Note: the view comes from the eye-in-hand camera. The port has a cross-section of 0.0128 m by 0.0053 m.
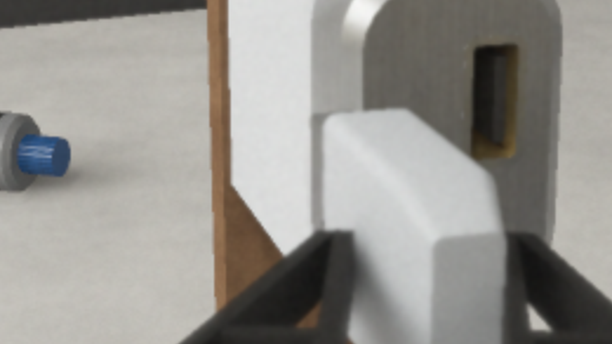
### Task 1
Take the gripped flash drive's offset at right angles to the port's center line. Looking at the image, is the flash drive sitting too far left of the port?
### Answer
Yes
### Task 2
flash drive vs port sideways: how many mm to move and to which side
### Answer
22.9 mm, right
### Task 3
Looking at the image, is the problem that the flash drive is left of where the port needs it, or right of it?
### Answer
It's left of it.
